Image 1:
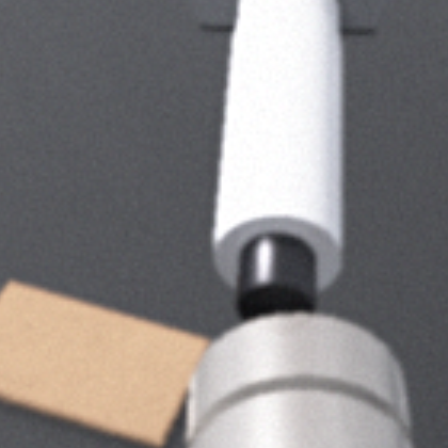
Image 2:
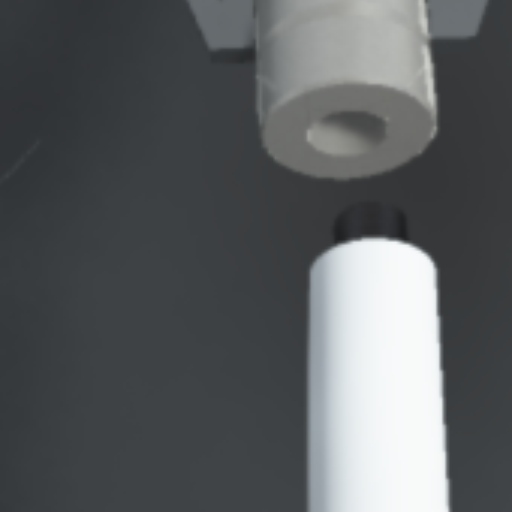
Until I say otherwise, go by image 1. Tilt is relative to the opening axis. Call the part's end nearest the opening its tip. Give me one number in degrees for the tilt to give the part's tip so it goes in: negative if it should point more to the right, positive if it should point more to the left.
-3°

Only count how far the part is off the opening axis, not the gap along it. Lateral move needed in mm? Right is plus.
2 mm

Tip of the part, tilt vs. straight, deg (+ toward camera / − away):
-8°

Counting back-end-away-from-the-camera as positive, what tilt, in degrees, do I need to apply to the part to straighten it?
8 degrees

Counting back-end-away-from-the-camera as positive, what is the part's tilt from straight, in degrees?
-8 degrees
